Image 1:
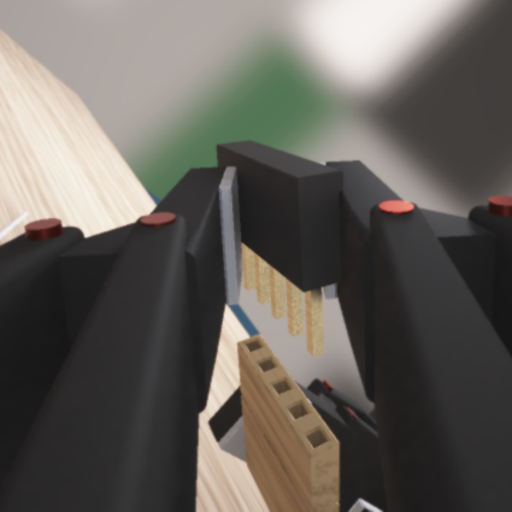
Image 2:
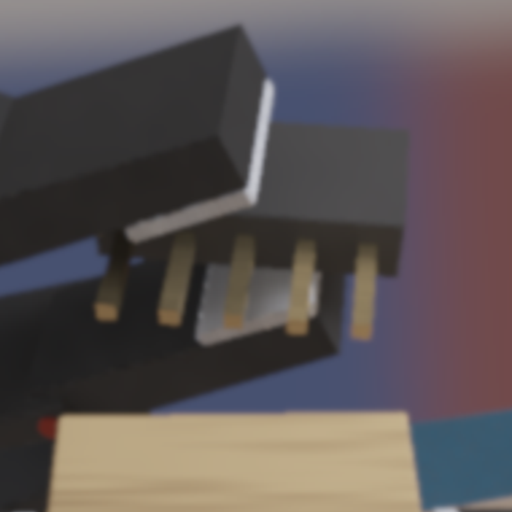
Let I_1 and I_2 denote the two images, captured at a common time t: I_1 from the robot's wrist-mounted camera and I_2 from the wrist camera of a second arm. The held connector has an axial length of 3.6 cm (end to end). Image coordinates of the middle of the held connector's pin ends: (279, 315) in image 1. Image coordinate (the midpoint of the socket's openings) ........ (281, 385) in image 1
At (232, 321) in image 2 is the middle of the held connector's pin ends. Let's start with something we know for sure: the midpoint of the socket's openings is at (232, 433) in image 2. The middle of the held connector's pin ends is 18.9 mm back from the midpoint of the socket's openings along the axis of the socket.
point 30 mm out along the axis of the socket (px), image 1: (276, 272)
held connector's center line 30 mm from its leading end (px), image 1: (271, 183)
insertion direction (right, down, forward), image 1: [0.03, 0.95, 0.32]
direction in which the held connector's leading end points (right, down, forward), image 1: [0.05, 0.98, 0.19]
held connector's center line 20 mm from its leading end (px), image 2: (250, 218)
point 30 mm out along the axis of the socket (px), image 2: (230, 267)
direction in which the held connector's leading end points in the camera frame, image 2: [-0.11, 0.79, -0.60]
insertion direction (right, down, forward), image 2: [0.01, 0.77, -0.64]
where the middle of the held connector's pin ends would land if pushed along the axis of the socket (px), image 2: (234, 431)
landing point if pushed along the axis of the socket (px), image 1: (282, 384)
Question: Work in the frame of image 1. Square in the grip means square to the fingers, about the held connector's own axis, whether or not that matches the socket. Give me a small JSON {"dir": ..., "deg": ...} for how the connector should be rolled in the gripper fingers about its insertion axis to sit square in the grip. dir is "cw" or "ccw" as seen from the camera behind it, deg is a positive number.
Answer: {"dir": "cw", "deg": 25}
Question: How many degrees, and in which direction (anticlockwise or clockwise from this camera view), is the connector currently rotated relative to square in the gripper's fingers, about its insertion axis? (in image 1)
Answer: 25°, anticlockwise
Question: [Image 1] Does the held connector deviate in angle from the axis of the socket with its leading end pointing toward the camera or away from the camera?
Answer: toward
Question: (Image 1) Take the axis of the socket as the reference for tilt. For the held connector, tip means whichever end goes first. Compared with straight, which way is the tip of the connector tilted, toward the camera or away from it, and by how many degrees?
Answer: Toward the camera, 8°
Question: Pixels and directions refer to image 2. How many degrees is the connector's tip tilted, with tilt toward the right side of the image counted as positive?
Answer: -7°
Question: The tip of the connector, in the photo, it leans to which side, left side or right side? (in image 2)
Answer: left
